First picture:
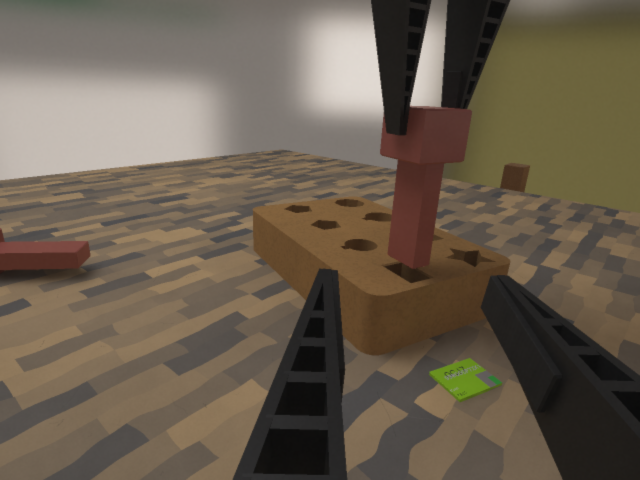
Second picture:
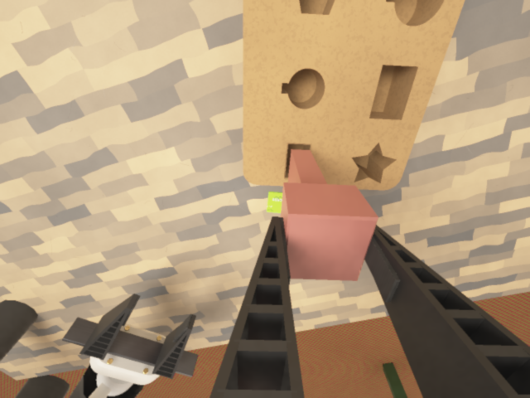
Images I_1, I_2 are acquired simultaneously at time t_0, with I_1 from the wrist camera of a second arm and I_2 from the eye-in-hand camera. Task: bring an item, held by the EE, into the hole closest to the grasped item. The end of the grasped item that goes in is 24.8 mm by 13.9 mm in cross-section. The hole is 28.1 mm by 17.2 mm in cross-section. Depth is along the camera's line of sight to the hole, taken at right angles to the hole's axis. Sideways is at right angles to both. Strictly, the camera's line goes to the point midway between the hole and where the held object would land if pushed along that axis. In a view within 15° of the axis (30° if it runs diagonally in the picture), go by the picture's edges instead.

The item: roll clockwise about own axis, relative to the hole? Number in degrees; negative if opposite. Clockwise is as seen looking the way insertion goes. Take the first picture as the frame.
0
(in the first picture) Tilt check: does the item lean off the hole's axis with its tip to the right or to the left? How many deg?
0°
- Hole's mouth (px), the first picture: (406, 271)
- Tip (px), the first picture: (407, 260)
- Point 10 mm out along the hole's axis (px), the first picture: (408, 257)
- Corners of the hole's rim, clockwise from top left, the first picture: (382, 265), (402, 261), (431, 277), (411, 282)
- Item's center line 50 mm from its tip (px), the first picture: (417, 185)
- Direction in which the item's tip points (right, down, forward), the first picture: [-0.04, 0.94, 0.35]
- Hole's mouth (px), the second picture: (297, 162)
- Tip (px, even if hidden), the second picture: (298, 165)
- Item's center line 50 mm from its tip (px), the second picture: (309, 198)
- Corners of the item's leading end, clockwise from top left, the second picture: (291, 150), (309, 150), (305, 179), (288, 179)
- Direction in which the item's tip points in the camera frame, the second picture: [0.00, -0.50, 0.87]
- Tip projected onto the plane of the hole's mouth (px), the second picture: (297, 161)
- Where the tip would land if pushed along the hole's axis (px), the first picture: (406, 270)
